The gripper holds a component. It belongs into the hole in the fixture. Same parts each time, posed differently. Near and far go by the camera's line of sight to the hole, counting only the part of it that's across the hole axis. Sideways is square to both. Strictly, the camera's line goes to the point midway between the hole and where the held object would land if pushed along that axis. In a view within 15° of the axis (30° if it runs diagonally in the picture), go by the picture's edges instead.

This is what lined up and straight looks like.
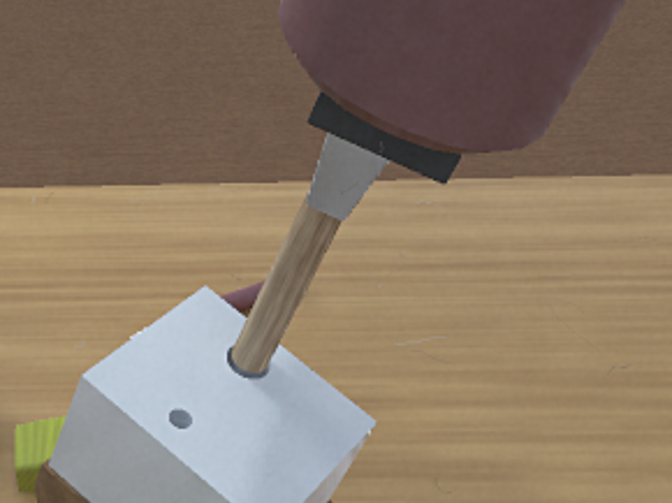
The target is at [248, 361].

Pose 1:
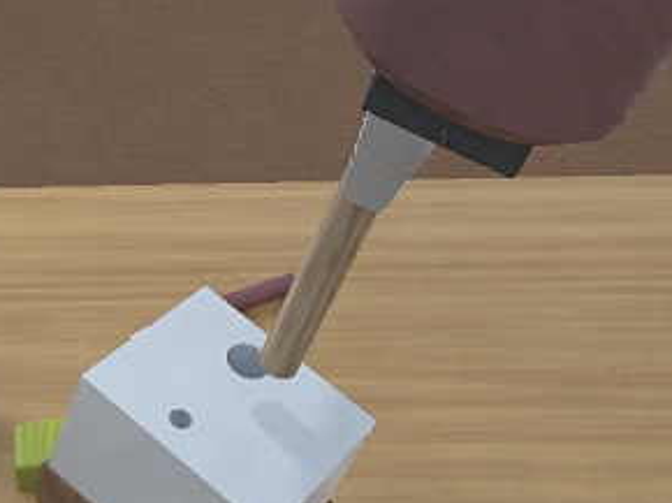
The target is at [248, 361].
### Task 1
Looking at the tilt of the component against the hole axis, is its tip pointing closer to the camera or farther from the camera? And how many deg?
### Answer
0°

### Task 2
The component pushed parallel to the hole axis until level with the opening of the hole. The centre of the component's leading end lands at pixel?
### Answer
[257, 404]

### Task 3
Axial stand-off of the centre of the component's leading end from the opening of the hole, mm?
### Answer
13.2 mm

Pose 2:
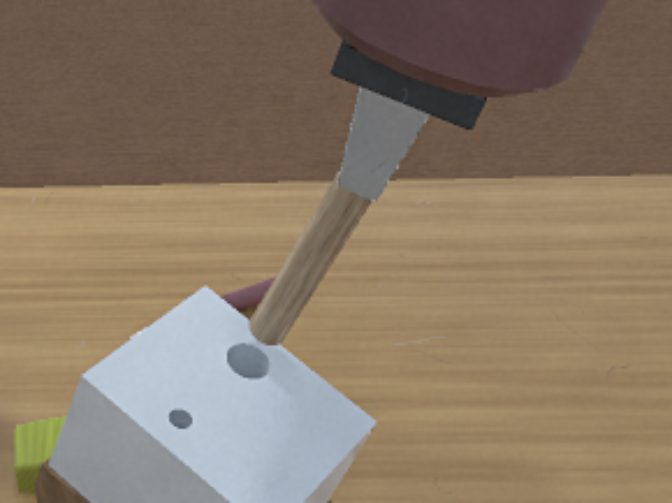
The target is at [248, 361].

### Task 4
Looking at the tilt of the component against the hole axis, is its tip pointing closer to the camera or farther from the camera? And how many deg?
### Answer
farther, 2°

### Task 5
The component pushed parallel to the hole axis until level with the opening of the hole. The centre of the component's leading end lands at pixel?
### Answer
[257, 348]

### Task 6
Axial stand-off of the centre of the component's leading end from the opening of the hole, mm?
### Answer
5.7 mm

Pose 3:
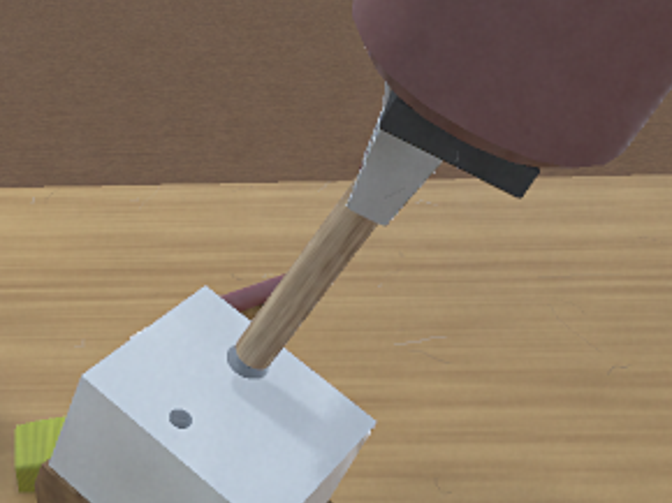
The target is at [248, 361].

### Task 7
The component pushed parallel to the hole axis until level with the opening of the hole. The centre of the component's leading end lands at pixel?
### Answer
[240, 378]

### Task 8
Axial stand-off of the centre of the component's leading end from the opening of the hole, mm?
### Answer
7.9 mm

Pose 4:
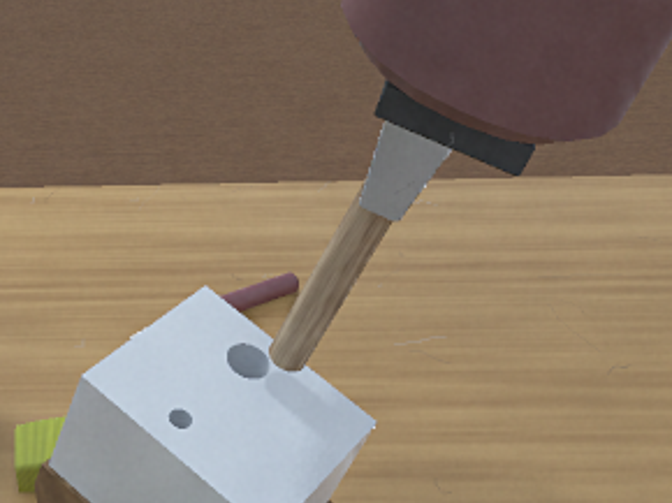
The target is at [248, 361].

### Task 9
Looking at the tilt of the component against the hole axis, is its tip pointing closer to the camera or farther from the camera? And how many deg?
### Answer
farther, 1°

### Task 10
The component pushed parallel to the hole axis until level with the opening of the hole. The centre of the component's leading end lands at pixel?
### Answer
[274, 379]

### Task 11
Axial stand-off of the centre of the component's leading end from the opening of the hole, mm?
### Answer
7.3 mm

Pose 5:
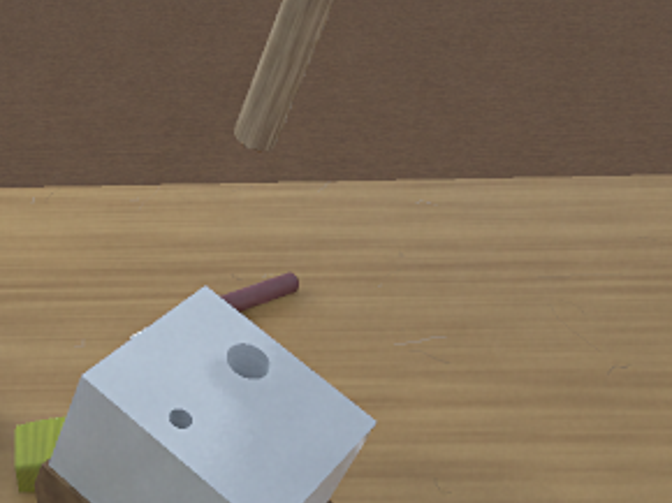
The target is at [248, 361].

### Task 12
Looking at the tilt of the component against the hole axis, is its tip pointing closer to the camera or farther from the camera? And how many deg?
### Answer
0°

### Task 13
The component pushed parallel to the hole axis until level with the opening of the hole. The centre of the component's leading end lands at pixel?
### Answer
[173, 327]

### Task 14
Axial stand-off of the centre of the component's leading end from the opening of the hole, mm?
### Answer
57.3 mm

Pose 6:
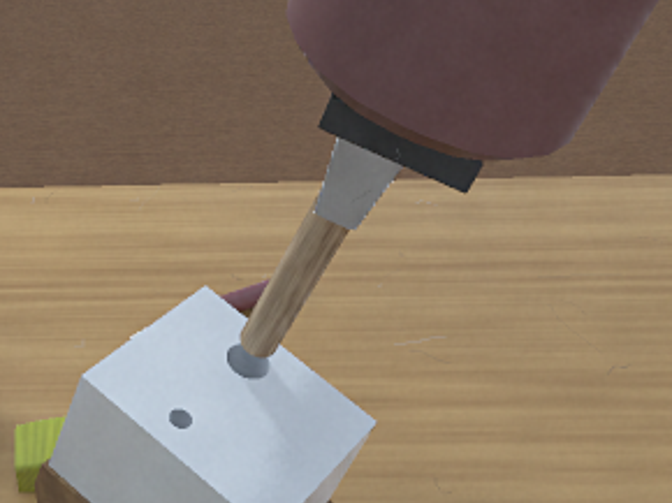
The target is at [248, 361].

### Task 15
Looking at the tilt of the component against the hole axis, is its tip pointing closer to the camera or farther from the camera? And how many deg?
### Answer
farther, 9°

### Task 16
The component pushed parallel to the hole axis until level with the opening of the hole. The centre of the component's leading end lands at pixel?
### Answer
[247, 362]

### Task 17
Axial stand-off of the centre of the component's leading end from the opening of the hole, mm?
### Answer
7.0 mm

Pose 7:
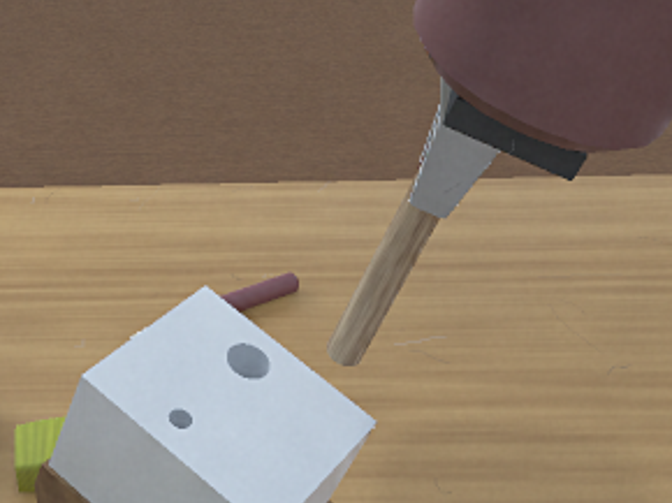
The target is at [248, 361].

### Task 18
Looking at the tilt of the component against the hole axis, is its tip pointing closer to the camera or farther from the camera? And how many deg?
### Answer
0°

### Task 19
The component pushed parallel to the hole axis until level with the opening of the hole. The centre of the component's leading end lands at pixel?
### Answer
[341, 355]

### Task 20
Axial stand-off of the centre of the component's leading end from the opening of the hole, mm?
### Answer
0.2 mm
